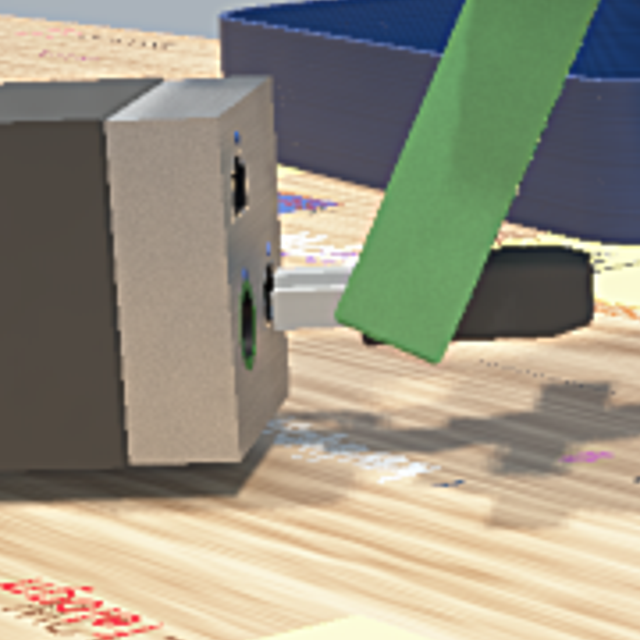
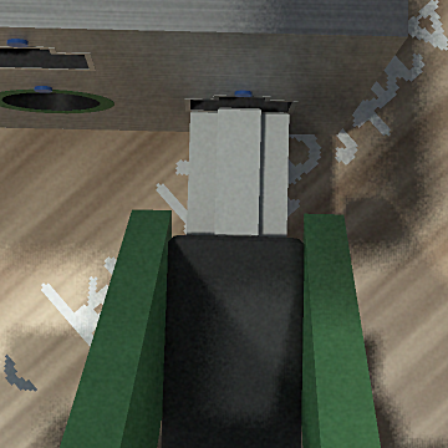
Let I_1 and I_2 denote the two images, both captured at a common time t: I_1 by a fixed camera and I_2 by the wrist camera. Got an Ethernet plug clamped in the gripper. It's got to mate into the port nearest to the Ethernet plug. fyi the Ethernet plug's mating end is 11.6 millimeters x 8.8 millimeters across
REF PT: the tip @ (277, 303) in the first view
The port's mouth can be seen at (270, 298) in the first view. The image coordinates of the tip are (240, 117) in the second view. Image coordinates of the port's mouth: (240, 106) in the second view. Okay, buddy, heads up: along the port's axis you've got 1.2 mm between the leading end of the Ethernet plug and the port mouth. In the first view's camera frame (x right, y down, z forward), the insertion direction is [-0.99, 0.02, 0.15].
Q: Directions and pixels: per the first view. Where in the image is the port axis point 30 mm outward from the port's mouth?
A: (446, 293)
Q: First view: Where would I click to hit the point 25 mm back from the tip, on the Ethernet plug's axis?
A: (423, 296)
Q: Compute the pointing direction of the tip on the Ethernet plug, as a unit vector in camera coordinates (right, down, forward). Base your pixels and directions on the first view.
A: [-0.99, 0.04, 0.16]
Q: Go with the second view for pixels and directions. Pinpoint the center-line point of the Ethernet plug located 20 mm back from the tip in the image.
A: (235, 284)
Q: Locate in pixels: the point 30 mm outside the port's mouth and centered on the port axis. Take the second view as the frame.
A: (236, 360)
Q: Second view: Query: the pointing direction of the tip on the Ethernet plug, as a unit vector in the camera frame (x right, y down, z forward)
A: [0.03, -0.99, 0.16]
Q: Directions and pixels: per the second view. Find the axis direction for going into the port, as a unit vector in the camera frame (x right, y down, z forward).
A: [0.02, -0.99, 0.14]
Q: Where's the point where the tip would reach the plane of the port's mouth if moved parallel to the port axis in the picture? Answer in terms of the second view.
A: (240, 107)
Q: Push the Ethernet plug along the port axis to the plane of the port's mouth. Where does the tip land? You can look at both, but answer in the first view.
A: (270, 303)
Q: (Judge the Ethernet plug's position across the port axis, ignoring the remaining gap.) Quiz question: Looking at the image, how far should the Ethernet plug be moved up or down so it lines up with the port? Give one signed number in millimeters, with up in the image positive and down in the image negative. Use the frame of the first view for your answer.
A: +0.8 mm
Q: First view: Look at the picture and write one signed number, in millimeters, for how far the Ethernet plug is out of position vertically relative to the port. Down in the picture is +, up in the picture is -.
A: +0.8 mm
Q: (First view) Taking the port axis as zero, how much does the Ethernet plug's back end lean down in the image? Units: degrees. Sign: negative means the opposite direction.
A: -1
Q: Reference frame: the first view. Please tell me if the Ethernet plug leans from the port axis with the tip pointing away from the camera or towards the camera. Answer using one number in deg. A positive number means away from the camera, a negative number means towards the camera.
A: +1
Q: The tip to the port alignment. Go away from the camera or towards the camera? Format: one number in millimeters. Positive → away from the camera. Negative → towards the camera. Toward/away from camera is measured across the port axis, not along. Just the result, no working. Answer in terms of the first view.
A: -0.2
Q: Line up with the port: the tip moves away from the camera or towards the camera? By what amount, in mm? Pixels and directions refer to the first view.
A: 0.2 mm towards
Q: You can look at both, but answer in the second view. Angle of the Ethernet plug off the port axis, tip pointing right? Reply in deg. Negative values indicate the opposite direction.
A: +1
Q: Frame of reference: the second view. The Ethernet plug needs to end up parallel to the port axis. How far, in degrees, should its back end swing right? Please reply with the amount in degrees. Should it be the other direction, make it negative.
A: +1
